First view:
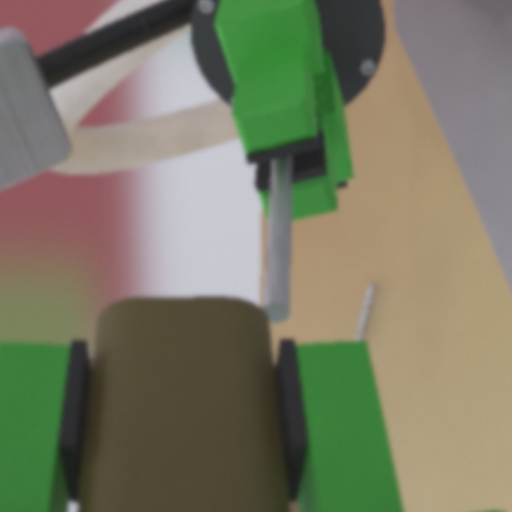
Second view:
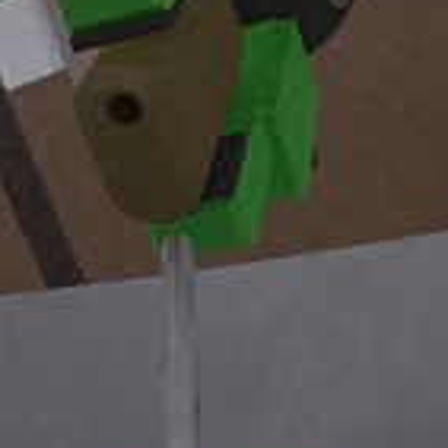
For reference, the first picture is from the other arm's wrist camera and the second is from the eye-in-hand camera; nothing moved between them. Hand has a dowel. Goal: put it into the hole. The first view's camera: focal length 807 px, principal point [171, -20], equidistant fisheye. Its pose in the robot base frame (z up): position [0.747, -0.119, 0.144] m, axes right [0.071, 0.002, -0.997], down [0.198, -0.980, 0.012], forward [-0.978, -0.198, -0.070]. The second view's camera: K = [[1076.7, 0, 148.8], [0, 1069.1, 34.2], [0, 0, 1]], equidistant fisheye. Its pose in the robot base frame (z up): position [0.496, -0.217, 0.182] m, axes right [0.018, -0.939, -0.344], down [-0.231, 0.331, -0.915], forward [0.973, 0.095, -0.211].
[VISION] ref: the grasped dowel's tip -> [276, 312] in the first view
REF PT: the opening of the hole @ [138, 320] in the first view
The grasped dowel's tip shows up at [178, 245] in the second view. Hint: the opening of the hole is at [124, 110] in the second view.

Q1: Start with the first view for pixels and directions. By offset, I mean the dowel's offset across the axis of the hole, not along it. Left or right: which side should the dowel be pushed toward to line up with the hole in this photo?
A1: left
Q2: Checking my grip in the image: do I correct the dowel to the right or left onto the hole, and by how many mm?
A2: Left, 22.0 mm
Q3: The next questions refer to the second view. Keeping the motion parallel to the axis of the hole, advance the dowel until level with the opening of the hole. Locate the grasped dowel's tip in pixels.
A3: [180, 238]
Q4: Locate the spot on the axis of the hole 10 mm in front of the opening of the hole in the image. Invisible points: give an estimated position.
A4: [107, 142]
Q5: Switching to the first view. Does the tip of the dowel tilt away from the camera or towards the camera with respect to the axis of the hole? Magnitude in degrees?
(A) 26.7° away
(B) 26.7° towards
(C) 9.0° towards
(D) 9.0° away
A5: C
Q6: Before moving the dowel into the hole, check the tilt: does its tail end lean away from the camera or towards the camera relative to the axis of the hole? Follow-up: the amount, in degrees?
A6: Away, 9.0°
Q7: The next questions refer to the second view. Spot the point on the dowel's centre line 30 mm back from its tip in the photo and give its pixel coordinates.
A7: [180, 389]
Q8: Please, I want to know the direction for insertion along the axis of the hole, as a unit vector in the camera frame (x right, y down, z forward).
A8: [0.19, -0.37, 0.91]
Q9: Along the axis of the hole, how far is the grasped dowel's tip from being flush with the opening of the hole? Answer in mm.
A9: 2.2 mm
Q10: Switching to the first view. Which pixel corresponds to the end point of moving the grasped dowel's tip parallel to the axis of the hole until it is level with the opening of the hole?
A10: [277, 322]
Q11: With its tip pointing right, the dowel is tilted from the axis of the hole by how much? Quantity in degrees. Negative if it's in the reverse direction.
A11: -7.0
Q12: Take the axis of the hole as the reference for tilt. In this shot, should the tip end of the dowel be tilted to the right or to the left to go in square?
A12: It should be tilted to the right.
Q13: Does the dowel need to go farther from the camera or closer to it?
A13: Closer to the camera, by 1.8 mm.
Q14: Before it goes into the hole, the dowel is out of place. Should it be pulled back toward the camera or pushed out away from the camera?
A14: Pulled back
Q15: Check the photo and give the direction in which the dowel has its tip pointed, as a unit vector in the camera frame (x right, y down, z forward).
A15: [-0.14, 0.26, -0.95]
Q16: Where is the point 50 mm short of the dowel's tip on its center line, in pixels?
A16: [281, 167]
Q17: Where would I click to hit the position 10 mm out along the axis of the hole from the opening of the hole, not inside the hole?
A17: [140, 277]
